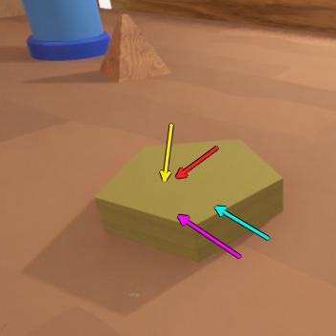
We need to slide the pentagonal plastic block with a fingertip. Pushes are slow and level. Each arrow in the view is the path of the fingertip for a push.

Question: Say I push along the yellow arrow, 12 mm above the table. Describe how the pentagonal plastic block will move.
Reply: It slides, and turns counterclockwise by about 10° (seen from above).
